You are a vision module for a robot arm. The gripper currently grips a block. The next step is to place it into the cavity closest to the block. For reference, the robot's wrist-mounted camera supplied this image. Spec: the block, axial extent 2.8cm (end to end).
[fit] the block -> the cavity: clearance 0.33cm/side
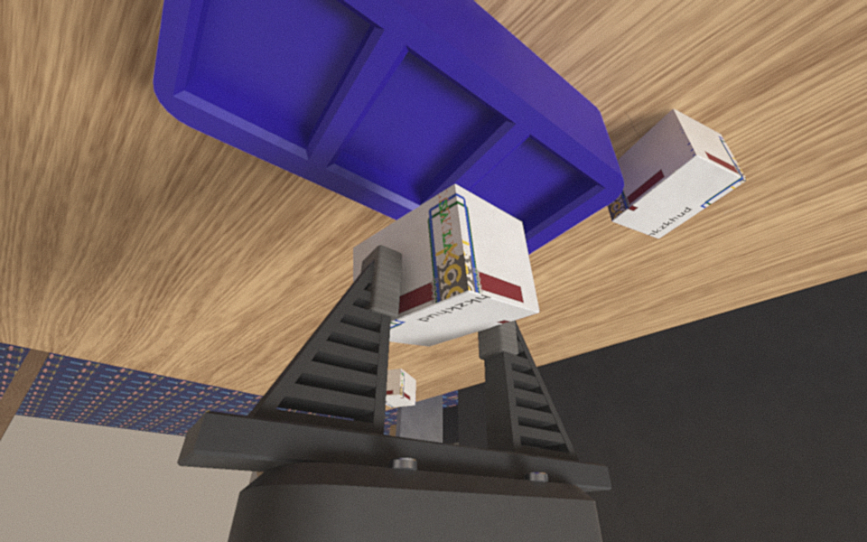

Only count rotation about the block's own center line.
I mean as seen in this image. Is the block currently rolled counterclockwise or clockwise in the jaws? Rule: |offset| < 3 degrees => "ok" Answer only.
clockwise
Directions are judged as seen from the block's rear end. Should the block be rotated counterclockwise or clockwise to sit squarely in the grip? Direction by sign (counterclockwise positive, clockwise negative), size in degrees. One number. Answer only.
10
